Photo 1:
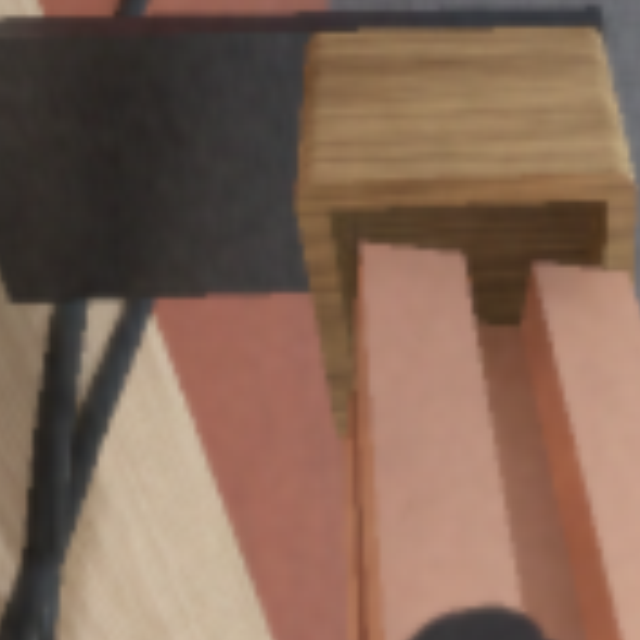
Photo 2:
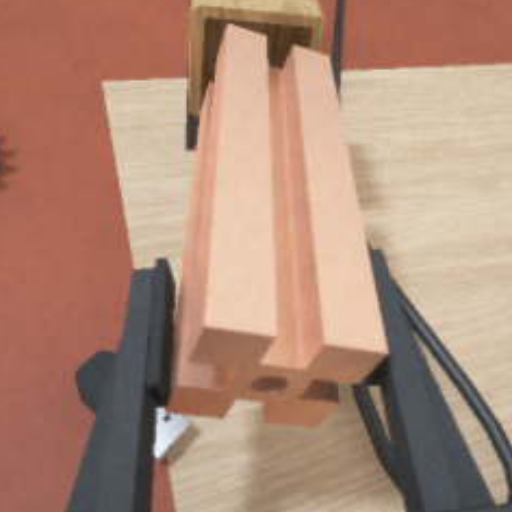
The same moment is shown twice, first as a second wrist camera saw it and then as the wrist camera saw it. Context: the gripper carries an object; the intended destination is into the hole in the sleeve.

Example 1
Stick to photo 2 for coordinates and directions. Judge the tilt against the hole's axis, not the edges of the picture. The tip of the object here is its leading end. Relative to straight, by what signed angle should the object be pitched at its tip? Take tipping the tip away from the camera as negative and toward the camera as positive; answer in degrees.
+4°

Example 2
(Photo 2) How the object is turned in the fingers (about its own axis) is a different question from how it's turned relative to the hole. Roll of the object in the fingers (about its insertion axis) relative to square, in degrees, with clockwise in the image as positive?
21°

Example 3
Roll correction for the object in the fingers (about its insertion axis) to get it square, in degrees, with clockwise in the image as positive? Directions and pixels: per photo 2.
-21°

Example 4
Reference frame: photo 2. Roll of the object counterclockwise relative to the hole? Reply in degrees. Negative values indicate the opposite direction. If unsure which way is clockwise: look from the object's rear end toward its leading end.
-11

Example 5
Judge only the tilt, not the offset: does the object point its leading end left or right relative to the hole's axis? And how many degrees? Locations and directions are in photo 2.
Right, 4°

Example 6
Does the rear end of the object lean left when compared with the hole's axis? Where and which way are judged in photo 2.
Yes
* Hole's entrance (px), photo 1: [476, 320]
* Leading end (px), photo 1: [480, 372]
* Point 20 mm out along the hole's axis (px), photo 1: [485, 428]
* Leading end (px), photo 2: [262, 84]
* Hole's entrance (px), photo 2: [254, 69]
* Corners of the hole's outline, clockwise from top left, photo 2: [204, 17], [313, 27], [295, 113], [199, 107]
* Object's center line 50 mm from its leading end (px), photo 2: [265, 203]
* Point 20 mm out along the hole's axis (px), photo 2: [259, 110]
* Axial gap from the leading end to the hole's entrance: 7 mm
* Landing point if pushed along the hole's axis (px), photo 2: [260, 70]
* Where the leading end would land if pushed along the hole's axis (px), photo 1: [476, 334]
